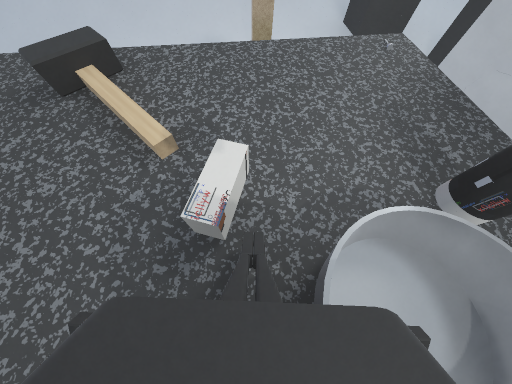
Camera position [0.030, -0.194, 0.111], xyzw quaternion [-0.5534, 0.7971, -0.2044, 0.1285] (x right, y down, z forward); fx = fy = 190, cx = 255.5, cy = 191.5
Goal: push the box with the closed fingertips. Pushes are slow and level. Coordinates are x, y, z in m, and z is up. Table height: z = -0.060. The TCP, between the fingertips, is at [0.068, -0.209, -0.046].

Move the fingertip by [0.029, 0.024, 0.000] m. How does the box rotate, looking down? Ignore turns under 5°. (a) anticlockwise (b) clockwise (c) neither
b
